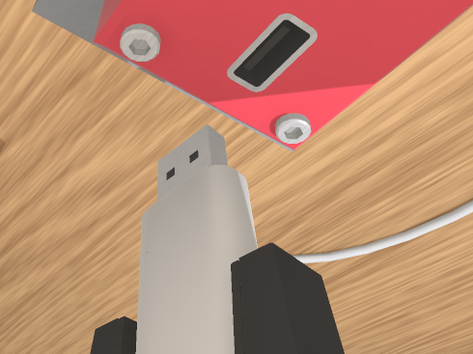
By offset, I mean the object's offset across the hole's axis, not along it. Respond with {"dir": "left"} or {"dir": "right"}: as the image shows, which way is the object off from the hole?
{"dir": "left"}
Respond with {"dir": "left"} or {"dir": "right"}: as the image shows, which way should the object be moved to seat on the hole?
{"dir": "right"}
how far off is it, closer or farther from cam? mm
farther, 17.5 mm
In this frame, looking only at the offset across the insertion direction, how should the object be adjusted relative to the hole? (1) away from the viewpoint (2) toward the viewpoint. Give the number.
2
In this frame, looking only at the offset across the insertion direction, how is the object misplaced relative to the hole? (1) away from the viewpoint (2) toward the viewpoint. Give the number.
1
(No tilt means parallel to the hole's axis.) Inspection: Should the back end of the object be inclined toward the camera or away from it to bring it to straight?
The back end should be inclined 5° away from the camera.
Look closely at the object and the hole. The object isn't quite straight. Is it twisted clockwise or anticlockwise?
clockwise
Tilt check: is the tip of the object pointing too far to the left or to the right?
left
